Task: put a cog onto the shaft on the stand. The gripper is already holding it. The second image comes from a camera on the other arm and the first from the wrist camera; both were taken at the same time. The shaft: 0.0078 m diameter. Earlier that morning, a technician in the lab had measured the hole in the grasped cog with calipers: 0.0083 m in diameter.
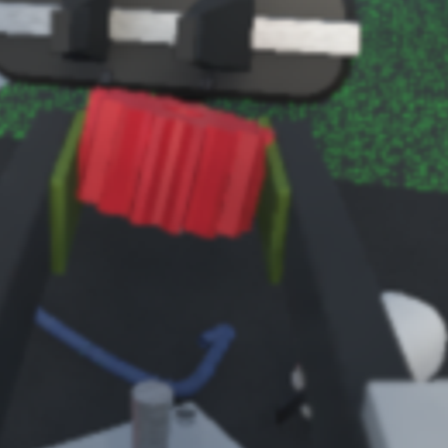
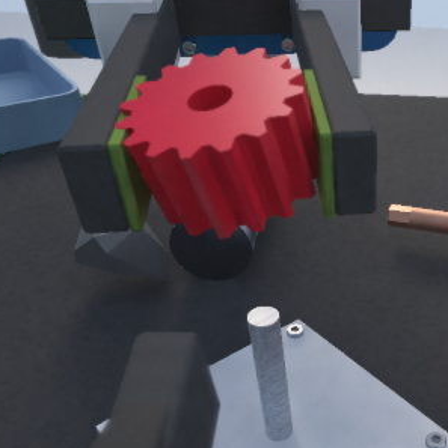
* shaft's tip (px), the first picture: (152, 392)
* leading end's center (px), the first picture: (160, 206)
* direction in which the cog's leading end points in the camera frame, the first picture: [-0.22, 0.97, 0.04]
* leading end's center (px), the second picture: (242, 178)
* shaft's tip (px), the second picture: (263, 316)
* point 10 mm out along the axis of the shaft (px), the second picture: (258, 283)
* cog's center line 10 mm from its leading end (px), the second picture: (225, 136)
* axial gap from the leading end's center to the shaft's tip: 39 mm
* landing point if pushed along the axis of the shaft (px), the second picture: (263, 327)
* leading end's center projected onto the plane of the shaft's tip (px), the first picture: (153, 379)

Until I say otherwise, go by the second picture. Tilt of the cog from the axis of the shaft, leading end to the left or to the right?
right

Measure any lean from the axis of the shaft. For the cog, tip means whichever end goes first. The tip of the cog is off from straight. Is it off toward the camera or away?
away

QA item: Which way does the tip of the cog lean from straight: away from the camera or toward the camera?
The tip leans 10.7° away from the camera.

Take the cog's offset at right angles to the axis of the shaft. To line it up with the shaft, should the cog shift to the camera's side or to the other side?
the other side

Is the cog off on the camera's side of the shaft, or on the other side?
the camera's side

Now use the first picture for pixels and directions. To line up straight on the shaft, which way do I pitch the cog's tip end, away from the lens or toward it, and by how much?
Away from the lens, 11.2°

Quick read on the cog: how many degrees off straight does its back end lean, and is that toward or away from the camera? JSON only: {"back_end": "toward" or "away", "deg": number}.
{"back_end": "away", "deg": 11.2}
